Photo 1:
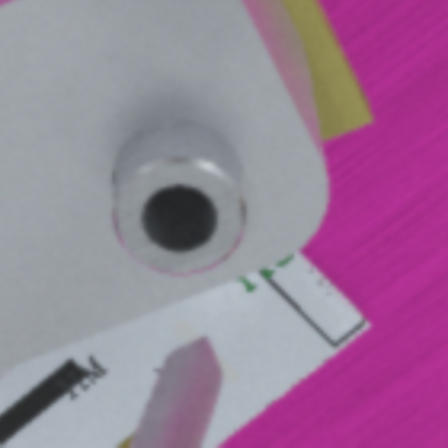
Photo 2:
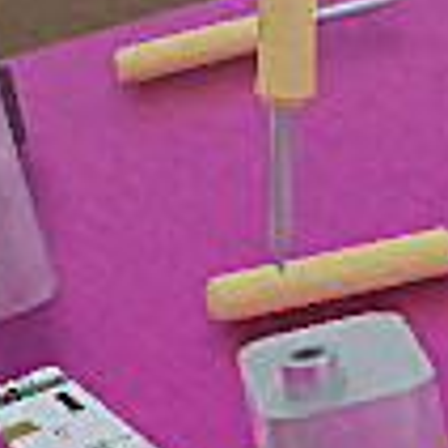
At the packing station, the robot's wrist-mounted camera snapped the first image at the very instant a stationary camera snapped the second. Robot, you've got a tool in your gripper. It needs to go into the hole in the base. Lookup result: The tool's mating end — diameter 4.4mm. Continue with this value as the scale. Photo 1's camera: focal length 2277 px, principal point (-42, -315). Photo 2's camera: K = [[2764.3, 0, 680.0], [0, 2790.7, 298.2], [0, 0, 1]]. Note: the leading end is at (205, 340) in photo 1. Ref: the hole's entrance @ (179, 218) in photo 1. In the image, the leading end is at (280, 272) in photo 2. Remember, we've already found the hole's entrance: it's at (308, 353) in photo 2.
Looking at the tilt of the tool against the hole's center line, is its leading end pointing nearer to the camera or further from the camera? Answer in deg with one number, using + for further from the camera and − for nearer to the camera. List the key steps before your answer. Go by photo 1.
If it were straight, the tool would be seen about 33° from end-on
It's seen about 23° from end-on
Its tail end leans 33 - 23 = 10° nearer to the camera, so its leading end points further from the camera
=> 10

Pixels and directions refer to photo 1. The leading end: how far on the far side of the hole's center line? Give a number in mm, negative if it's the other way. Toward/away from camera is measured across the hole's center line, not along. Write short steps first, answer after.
Photo 1: leading end at (205, 340), hole at (179, 218)
Photo 2: leading end at (280, 272), hole at (308, 353)
Let g be the gap along the axis, d the offset away from photo 1's camera, and s the offset to the right in photo 1
s ≈ 1.5 mm
In photo 1 it looks 8.8 mm out along the axis: 0.5 g + 0.87 d - 0.01 s = 8.8
In photo 2 it looks 14.3 mm out along the axis: 0.95 g + 0.1 d - 0.3 s = 14.3
Solving: g = 15.4 mm, d = 1.3 mm
=> 1.3

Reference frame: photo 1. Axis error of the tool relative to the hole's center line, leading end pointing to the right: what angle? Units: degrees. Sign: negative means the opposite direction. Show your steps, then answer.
Leading end at (205, 340)
10 mm back along its center line: (185, 395)
If it were straight, that would be at (209, 421)
The difference has a component of 23.4 px to the left
At about 14.52 px/mm, that's 23.4 / 14.52 = 1.6 mm
Its tail end leans asin(1.6 / 10) = 9° that way, so its leading end points to the right
=> 9
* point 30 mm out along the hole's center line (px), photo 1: (188, 445)
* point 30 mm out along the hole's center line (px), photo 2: (272, 187)
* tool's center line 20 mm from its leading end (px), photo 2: (283, 154)
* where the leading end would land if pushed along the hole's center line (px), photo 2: (299, 357)
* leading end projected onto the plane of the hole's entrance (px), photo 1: (199, 232)
